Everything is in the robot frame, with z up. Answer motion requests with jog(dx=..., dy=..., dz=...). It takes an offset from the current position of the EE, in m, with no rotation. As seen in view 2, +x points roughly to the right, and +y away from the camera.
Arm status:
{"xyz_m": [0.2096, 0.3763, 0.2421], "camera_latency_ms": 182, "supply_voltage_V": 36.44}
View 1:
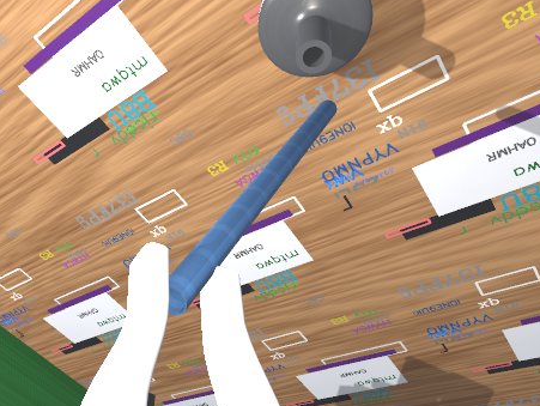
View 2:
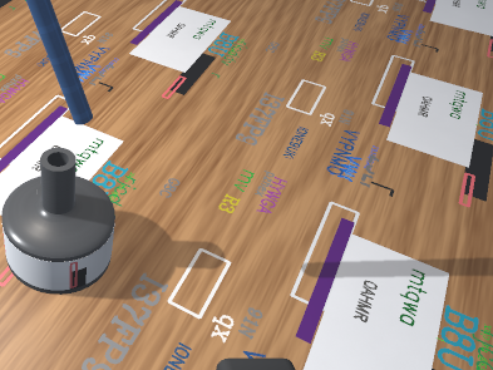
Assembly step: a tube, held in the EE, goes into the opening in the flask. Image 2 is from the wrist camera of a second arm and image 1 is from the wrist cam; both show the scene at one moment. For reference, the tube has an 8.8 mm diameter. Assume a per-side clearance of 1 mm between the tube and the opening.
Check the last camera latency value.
182 ms

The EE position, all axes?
[0.2096, 0.3763, 0.2421]

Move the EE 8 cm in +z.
jog(dx=0.0000, dy=0.0000, dz=0.0800)
